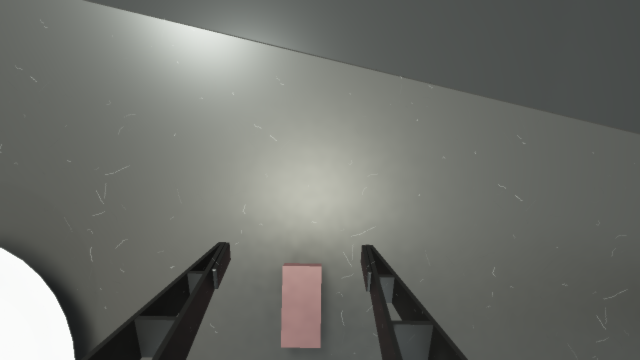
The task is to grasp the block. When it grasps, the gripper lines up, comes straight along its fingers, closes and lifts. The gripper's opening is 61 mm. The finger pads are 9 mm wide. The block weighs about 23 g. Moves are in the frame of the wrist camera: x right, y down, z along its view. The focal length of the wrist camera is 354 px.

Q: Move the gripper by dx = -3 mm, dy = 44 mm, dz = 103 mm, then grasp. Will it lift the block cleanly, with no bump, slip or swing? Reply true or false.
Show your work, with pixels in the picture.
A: Open fingertips: (260, 282) and (341, 283)
Their height above the table: 11 mm
Way in: clear.
The fingers overlap it by 7 mm from their tips.
Width at the pads: 28 mm
Once gripped, the pads press on it head-on.
Weight: about 23 g
Center of mass: (301, 303)
The pads can hold that.
Answer: true

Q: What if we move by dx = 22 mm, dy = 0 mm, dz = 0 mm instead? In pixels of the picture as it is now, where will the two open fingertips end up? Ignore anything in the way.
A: (277, 250) and (408, 253)

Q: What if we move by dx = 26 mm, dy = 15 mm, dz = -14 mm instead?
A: (282, 293) and (425, 296)
